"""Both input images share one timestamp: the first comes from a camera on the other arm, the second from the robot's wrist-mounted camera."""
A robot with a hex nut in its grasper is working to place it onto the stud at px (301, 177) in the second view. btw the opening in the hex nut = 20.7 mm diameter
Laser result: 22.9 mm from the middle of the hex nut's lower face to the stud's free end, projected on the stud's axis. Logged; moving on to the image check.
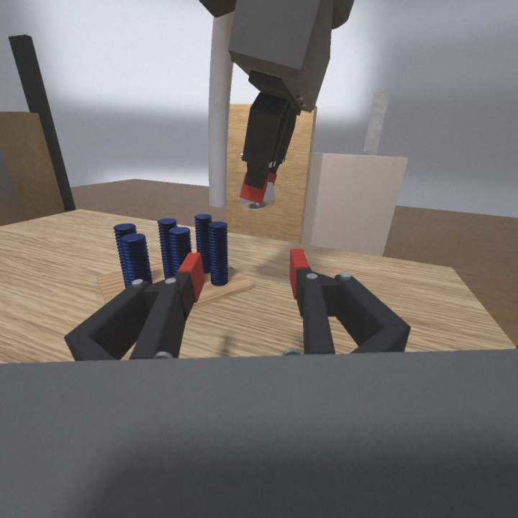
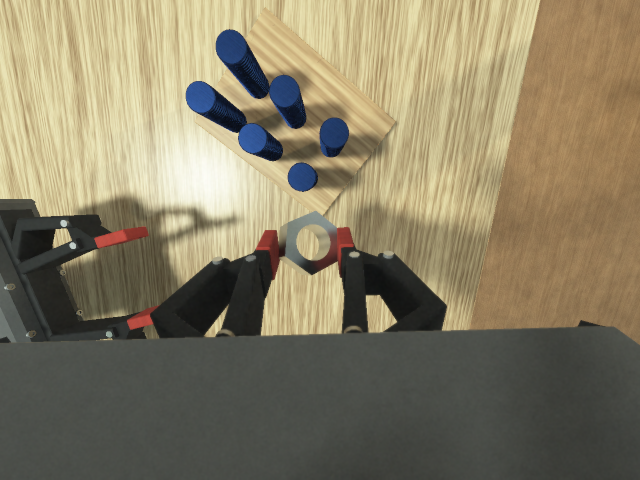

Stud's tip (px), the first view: (218, 223)
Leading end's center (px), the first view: (258, 205)
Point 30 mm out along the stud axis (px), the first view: (217, 194)
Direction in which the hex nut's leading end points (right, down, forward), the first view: [0.16, 0.98, -0.08]
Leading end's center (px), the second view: (303, 245)
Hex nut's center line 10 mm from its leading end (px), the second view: (309, 243)
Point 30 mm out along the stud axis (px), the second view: (297, 176)
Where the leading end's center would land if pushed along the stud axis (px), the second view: (306, 237)
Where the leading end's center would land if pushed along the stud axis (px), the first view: (257, 228)
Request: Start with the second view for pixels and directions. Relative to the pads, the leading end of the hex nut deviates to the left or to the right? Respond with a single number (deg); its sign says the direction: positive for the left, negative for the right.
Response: 25
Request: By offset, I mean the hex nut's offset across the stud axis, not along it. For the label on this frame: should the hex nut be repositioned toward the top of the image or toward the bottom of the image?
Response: Top
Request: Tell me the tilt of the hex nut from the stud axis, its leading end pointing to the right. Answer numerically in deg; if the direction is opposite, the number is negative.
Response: -24
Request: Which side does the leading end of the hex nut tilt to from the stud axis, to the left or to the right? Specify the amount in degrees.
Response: 24 degrees left
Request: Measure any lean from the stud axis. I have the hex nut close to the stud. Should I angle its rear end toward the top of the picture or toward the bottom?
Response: Bottom
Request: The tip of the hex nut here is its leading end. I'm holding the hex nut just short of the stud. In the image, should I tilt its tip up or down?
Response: Up
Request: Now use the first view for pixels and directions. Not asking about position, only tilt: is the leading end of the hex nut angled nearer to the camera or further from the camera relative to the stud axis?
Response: Nearer
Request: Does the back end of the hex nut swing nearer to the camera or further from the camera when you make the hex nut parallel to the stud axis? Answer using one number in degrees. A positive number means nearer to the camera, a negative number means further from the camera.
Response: 30
